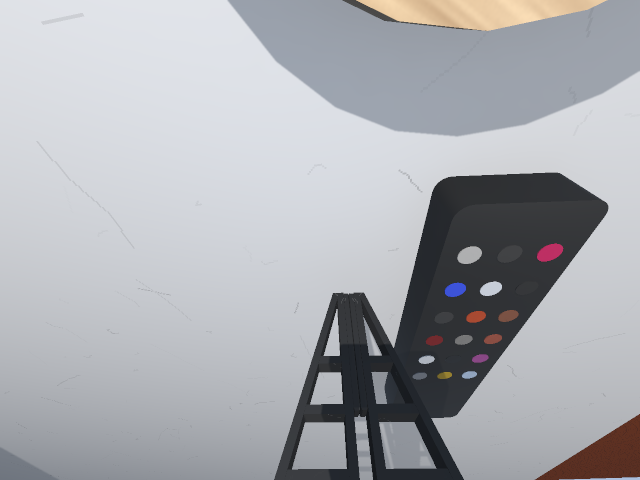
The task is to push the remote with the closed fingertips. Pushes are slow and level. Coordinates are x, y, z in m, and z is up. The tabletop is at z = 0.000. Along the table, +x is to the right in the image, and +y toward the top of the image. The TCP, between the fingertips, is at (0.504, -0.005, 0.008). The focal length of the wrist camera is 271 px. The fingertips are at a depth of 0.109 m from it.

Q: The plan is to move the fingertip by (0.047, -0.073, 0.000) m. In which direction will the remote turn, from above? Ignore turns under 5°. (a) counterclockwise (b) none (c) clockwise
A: a

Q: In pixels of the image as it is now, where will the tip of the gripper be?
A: (422, 379)
